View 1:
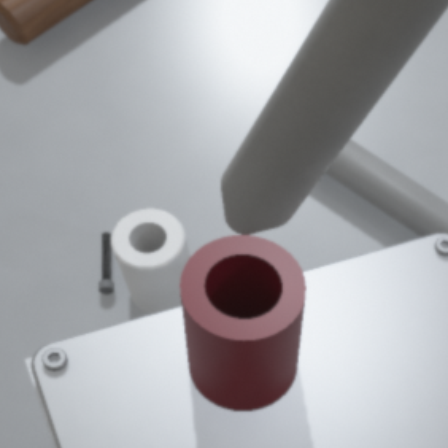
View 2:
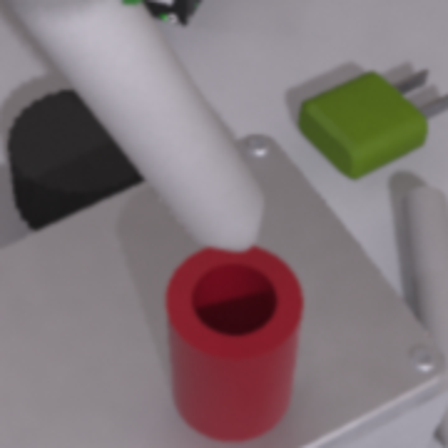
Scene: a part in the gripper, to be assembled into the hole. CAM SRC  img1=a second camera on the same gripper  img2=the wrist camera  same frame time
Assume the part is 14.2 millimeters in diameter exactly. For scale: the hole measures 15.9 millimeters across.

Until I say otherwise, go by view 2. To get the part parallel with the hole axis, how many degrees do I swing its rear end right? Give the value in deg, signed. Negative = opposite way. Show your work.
Tip at (240, 234)
50 mm back along its center line: (110, 50)
If it were straight, that would be at (242, 14)
The difference has a component of 132.9 px left
At about 7.56 px/mm, that's 132.9 / 7.56 = 17.6 mm
Its rear end leans asin(17.6 / 50) = 21° that way, so its tip points right
So: 21
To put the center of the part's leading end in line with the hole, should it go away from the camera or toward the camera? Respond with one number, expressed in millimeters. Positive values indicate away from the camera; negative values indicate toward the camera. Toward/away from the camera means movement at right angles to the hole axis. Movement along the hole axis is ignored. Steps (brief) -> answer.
View 2: tip at (240, 234), hole at (234, 299)
View 1: tip at (241, 220), hole at (243, 286)
Let g be the gap along the axis, d the offset away from view 2's camera, and s the offset to the right in view 2
s ≈ 0.8 mm
In view 2 it looks 10.8 mm out along the axis: 0.54 g + 0.84 d = 10.8
In view 1 it looks 12.2 mm out along the axis: 0.53 g - 0.83 d + 0.17 s = 12.2
Solving: g = 21.4 mm, d = -0.9 mm
So: 0.9
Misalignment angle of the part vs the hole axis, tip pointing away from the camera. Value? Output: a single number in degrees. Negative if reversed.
5
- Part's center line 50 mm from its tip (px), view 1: (365, 35)
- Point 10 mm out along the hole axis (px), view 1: (244, 258)
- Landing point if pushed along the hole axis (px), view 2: (238, 303)
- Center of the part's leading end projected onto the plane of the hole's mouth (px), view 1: (241, 281)
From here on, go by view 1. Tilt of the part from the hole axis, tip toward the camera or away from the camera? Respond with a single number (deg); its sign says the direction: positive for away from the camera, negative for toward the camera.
0
